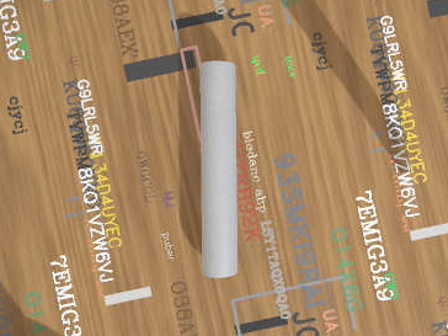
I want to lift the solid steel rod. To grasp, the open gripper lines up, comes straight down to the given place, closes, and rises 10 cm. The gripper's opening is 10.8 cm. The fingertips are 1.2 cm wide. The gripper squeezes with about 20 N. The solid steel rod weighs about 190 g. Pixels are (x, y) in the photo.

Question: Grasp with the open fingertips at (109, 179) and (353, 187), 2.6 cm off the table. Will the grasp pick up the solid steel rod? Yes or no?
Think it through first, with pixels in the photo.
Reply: Way in: clear.
Between the pads: nothing. They close 0.9 cm short of it.
Answer: No
